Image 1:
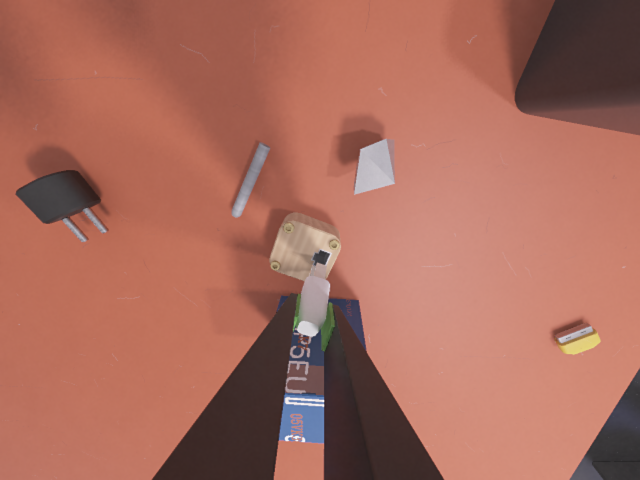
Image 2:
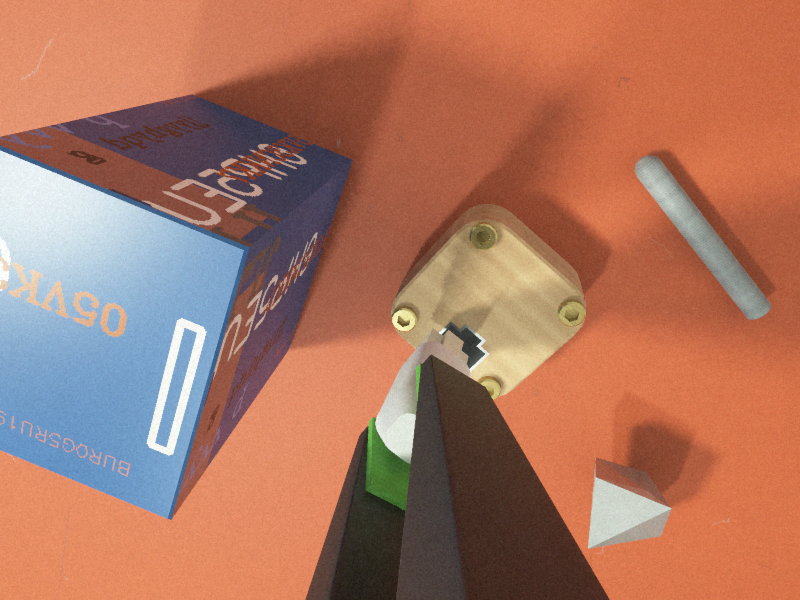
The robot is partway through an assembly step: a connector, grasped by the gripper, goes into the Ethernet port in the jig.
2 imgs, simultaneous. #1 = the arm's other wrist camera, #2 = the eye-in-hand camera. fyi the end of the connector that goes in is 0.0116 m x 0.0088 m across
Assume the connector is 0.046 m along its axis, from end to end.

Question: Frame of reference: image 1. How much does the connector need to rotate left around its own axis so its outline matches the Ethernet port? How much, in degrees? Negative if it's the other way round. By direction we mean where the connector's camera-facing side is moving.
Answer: -3.7
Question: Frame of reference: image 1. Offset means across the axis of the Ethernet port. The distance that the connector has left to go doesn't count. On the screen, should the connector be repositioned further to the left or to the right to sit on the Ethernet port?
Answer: It should be repositioned further to the right.
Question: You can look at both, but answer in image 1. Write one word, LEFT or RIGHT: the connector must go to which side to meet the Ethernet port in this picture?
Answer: RIGHT
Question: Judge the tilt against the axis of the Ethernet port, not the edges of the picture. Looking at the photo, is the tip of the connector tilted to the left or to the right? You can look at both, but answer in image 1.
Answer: To the right.
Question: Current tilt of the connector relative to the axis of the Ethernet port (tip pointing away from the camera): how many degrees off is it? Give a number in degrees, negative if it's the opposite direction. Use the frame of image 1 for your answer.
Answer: -3.8
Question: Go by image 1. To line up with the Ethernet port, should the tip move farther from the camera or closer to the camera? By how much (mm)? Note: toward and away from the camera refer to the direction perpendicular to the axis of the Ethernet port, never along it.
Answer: 4.5 mm closer
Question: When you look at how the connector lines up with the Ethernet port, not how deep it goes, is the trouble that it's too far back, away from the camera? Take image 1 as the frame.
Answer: Yes
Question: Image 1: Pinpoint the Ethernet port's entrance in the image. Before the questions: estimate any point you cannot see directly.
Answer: (322, 259)
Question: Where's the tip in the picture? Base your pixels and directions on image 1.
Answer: (319, 270)
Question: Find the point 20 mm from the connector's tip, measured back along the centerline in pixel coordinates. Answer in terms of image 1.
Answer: (315, 291)
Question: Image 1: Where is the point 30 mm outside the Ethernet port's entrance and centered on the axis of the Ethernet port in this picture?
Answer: (319, 286)
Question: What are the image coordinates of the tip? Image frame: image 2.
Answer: (442, 350)
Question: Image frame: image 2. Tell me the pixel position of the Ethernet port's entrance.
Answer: (459, 348)
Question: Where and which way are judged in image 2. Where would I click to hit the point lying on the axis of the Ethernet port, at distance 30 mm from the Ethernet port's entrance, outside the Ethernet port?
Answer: (449, 407)
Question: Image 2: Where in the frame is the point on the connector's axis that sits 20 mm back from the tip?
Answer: (431, 382)
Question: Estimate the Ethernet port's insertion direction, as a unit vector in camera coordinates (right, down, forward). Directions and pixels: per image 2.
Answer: [0.16, -0.38, 0.91]
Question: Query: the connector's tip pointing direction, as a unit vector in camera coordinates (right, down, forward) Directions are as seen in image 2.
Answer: [0.19, -0.30, 0.94]
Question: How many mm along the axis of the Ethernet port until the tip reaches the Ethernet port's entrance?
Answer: 7.5 mm
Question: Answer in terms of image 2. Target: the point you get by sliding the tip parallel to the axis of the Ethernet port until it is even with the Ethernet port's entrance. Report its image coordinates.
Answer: (445, 338)
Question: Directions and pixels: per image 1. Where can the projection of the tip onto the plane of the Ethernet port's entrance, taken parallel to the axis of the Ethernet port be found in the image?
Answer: (319, 264)
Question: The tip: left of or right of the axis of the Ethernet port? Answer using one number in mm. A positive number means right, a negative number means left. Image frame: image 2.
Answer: -4.1
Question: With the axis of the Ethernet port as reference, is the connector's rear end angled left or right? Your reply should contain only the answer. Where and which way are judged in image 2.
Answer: left
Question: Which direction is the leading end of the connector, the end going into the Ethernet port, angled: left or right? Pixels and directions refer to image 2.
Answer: right
